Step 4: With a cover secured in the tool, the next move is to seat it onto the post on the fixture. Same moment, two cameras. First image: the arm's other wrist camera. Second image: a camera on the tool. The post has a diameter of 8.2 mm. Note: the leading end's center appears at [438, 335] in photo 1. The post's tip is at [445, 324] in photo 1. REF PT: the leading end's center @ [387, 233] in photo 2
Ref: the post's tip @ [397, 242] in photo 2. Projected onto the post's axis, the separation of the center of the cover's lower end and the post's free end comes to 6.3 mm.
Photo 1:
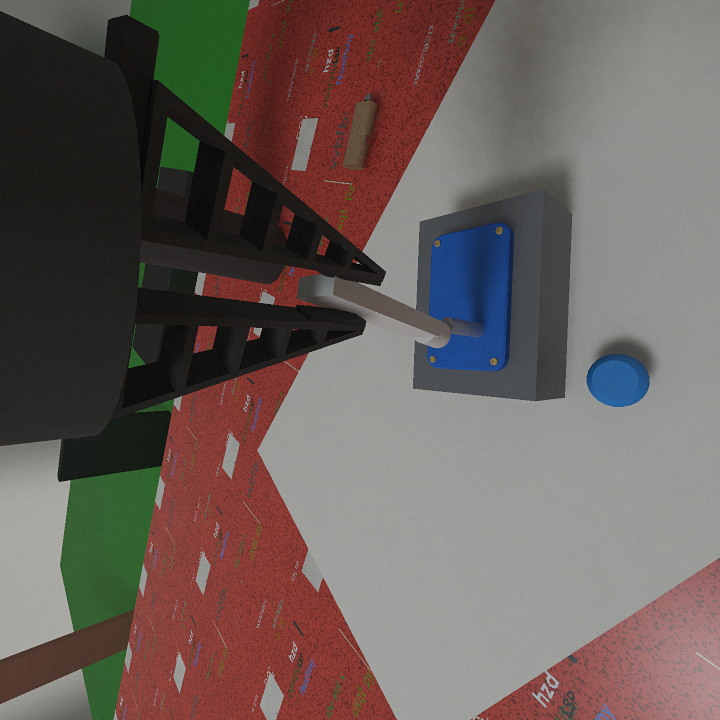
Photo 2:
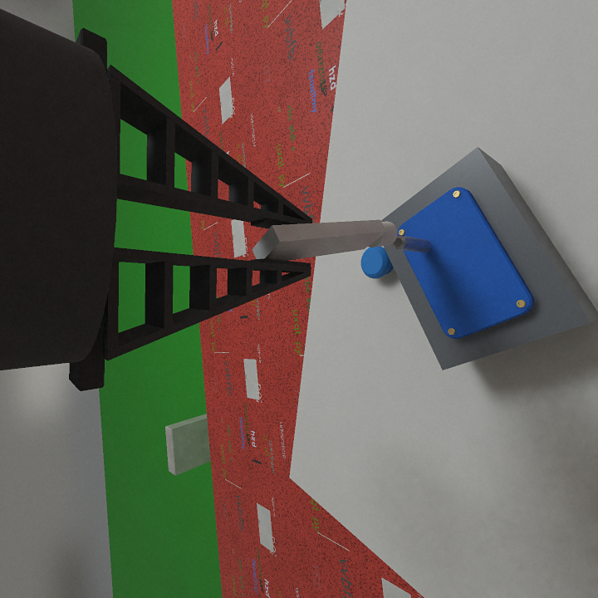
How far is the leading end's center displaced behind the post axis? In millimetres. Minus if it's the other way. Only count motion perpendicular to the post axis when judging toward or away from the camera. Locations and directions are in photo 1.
-1.3
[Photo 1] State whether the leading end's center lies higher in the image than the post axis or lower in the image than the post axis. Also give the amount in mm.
5.6 mm lower
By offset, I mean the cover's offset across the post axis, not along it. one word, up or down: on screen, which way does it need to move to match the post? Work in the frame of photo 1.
up
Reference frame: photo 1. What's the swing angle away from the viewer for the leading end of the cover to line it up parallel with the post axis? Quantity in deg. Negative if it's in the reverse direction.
-4.1
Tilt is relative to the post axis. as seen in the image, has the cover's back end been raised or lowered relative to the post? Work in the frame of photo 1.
it's been raised.
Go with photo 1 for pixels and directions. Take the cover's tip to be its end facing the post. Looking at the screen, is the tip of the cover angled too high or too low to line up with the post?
Too low
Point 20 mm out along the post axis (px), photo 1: [422, 321]
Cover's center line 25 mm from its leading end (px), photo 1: [412, 324]
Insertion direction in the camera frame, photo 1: [0.71, 0.03, 0.70]
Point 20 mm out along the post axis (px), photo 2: [378, 239]
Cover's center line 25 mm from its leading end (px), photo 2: [360, 236]
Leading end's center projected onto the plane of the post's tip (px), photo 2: [393, 234]
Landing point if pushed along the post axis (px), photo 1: [445, 336]
